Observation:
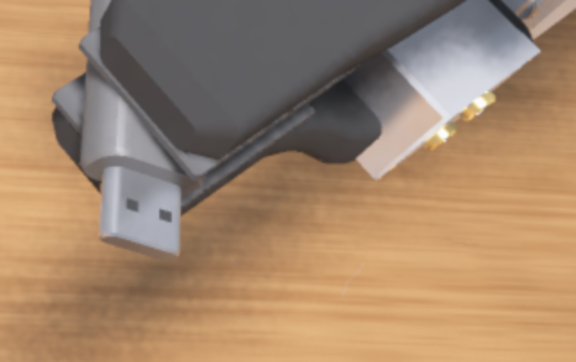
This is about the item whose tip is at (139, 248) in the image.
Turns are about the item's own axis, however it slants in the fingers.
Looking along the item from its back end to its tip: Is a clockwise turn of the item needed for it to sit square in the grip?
Yes
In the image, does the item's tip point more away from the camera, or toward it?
Toward
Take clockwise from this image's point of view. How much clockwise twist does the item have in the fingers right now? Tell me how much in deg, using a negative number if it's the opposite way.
18.7
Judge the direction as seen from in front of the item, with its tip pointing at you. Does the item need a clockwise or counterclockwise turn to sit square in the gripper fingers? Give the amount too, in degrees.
Counterclockwise, 18.7 degrees
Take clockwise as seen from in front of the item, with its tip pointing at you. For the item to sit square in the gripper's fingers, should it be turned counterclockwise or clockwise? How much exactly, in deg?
Counterclockwise, 18.7 degrees
